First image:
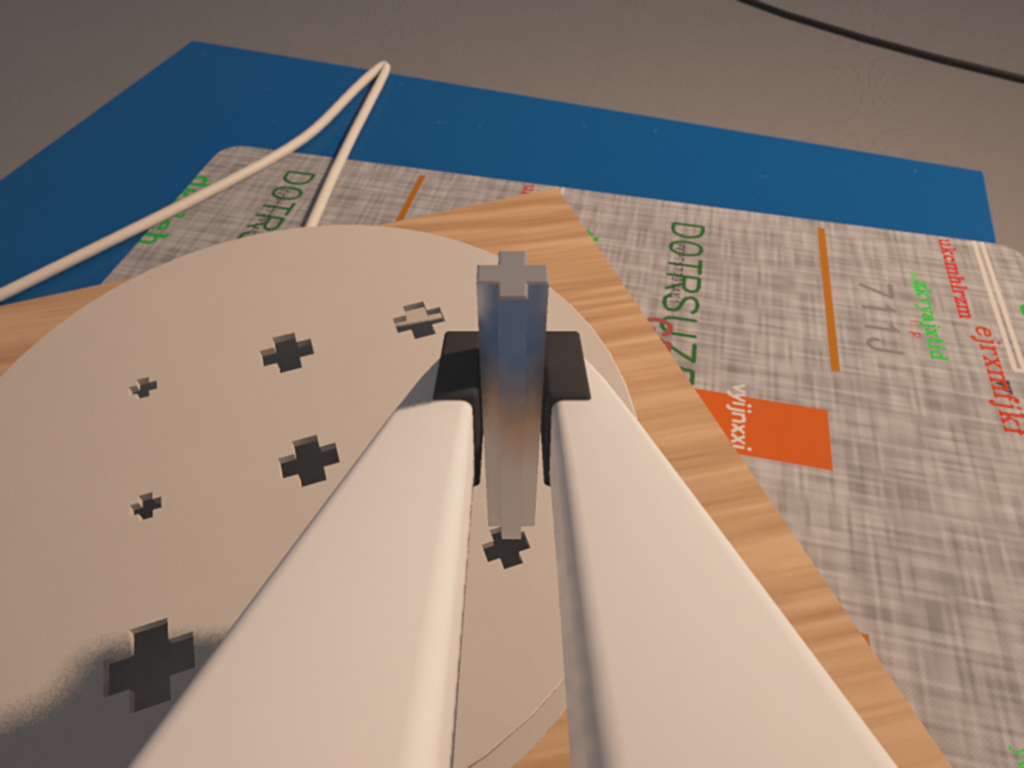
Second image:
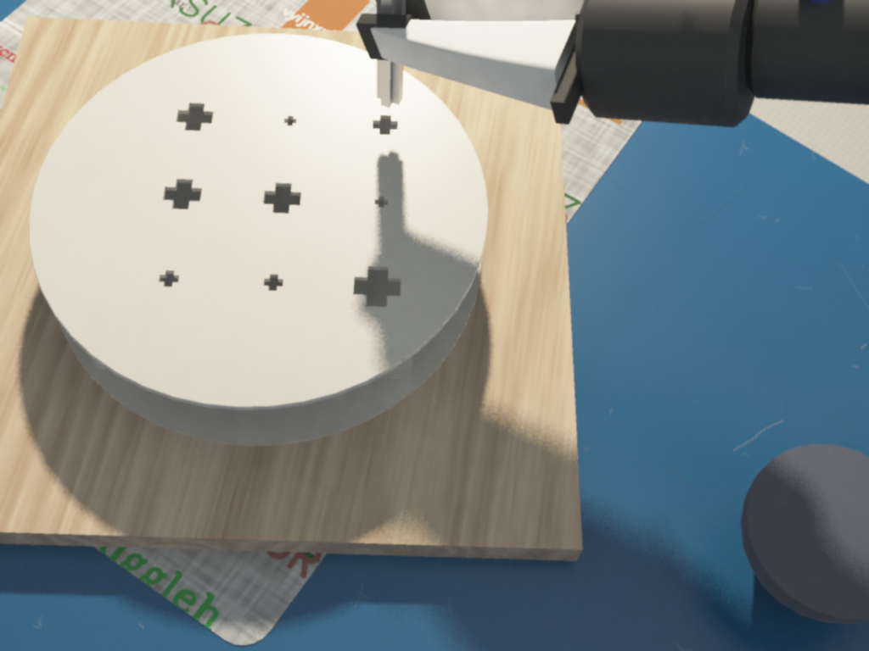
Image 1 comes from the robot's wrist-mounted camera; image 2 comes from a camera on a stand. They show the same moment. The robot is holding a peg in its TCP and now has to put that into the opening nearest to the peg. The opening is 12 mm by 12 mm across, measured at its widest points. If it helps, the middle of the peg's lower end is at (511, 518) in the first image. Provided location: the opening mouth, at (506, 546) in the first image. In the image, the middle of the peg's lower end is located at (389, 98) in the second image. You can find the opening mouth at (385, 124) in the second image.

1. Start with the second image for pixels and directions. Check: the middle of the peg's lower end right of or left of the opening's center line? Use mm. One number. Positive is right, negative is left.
1.9

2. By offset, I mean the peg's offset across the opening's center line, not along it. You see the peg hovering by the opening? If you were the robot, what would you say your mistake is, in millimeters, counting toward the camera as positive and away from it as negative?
-0.7 mm

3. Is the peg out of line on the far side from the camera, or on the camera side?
On the far side from the camera, 0.7 mm.

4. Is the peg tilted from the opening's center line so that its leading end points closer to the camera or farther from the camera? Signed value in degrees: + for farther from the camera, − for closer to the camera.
0

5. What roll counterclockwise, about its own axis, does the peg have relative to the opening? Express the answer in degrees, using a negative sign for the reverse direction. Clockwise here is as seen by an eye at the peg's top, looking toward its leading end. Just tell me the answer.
-20

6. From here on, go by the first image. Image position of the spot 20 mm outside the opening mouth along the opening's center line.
(505, 508)

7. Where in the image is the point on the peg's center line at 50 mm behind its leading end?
(512, 389)

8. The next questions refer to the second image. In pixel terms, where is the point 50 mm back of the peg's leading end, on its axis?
(390, 18)

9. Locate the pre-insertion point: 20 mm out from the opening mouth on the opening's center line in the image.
(385, 96)

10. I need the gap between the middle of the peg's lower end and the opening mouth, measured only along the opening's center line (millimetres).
17.8 mm

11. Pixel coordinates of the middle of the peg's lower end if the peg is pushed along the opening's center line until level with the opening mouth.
(389, 123)

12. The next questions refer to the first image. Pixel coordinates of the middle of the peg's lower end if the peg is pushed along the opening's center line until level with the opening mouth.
(511, 551)

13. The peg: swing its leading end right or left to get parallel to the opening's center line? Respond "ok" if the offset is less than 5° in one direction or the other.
ok

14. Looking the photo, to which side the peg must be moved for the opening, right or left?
Left

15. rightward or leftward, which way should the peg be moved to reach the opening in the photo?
leftward
